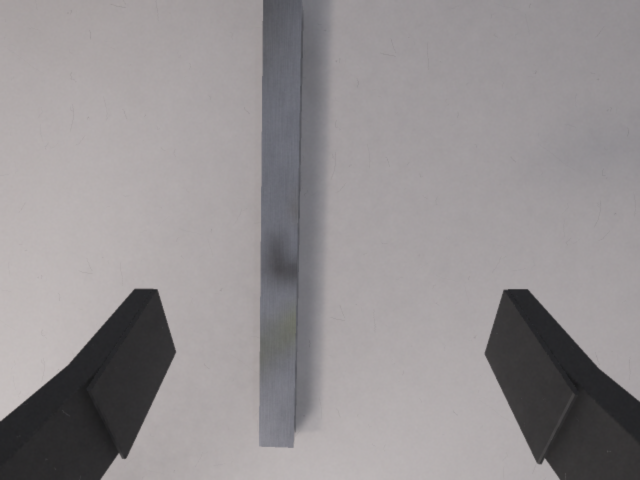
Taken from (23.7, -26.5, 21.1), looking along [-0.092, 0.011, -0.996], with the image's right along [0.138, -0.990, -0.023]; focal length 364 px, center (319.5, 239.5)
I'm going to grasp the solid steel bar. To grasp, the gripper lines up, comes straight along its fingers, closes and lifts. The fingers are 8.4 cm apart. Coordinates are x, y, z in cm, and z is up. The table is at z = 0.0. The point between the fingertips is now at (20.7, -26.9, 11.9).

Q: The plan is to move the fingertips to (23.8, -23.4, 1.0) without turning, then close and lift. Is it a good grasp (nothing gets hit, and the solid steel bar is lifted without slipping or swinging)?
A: Yes.

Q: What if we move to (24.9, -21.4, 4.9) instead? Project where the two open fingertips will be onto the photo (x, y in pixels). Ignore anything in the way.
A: (125, 163) and (314, 162)

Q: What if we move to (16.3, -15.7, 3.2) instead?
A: (18, 322) and (180, 322)

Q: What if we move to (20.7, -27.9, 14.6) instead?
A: (156, 374) and (613, 377)
